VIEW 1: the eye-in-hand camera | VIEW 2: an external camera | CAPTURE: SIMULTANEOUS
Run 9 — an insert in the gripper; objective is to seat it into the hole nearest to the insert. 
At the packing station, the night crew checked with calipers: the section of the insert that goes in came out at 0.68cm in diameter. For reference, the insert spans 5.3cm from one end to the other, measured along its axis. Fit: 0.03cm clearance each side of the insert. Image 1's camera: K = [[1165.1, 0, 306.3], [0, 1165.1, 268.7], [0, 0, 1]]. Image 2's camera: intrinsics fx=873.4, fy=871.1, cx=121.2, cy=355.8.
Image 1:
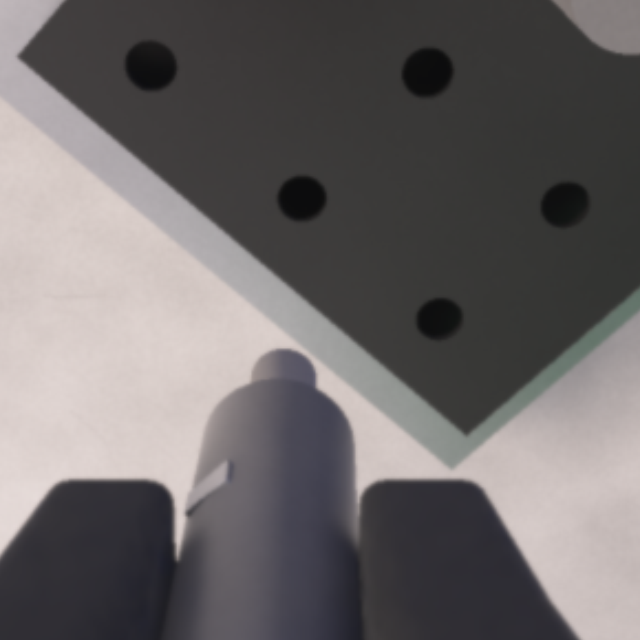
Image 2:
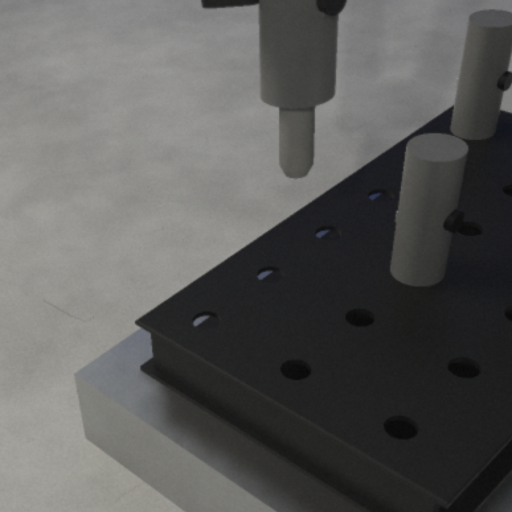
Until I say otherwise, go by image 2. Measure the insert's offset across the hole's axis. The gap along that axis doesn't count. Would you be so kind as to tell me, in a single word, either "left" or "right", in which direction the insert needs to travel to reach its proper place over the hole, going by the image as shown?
right
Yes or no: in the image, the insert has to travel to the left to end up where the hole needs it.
No
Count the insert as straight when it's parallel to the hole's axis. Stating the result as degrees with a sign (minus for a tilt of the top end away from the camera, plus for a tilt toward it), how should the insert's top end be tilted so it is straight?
+3°
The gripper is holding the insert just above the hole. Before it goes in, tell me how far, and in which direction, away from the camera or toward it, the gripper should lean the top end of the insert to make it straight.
3 degrees, toward the camera
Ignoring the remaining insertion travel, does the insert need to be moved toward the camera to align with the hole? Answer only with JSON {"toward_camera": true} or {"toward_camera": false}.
{"toward_camera": true}
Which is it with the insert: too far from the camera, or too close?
Too far from the camera, 0.9 mm.
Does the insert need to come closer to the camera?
Yes.
